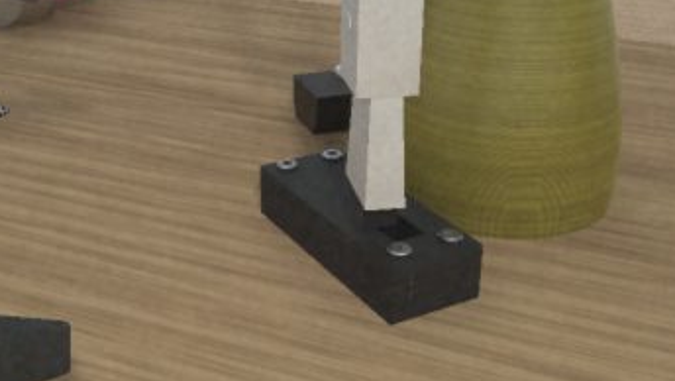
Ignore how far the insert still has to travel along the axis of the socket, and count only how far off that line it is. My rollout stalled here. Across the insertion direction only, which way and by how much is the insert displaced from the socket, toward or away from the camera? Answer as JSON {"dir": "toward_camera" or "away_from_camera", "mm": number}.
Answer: {"dir": "toward_camera", "mm": 4}
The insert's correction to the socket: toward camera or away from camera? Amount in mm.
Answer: Away from camera, 4 mm.
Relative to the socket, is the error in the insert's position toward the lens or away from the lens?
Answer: Toward the lens
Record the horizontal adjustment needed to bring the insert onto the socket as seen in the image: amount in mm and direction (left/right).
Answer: 6 mm right
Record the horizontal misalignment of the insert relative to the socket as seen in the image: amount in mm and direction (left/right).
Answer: 6 mm left
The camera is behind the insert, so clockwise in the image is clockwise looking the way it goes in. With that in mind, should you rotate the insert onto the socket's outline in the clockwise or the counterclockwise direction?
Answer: Rotate it in the counterclockwise direction.
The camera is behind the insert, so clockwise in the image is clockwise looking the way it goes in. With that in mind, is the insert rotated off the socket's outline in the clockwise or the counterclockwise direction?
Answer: It's rotated off in the clockwise direction.
